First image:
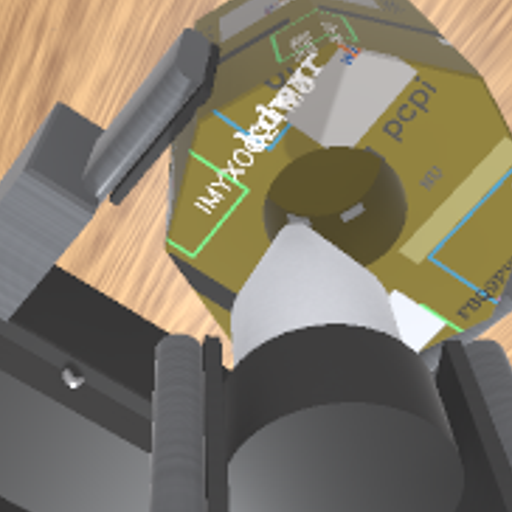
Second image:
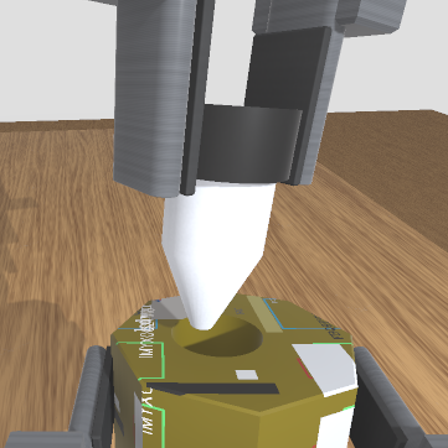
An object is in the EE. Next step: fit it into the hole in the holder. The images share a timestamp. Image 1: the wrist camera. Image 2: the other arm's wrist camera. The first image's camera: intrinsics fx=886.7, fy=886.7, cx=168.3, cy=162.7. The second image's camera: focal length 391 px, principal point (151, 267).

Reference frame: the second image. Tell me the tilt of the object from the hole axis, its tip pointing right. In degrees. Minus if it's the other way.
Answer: -5
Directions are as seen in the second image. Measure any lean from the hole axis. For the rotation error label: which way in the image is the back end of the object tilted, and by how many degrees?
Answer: Right, 5°
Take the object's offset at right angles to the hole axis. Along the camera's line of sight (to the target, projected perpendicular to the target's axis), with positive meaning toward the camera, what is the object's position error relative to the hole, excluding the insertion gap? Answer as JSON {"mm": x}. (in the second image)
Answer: {"mm": 6.7}
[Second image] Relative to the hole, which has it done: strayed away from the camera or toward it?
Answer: toward
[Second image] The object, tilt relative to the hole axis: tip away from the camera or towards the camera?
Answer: Away
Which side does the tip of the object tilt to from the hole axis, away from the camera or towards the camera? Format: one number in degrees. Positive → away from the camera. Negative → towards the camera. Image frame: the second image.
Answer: 4
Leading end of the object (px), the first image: (295, 237)
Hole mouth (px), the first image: (334, 212)
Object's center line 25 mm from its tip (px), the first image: (312, 331)
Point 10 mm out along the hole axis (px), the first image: (343, 238)
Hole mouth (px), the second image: (216, 333)
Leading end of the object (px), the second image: (201, 323)
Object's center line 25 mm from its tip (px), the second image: (212, 236)
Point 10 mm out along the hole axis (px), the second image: (218, 301)
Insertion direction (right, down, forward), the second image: [0.01, 0.95, 0.31]
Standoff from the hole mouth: 6.0 mm
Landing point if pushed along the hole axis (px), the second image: (200, 343)
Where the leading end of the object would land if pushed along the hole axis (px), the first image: (291, 221)
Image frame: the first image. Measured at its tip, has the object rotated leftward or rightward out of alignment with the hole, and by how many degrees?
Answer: Rightward, 2°
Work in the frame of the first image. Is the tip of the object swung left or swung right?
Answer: It's swung right.
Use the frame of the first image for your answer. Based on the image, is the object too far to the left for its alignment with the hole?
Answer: Yes
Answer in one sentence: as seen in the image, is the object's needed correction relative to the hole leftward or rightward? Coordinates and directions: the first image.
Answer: Its needed correction is rightward.
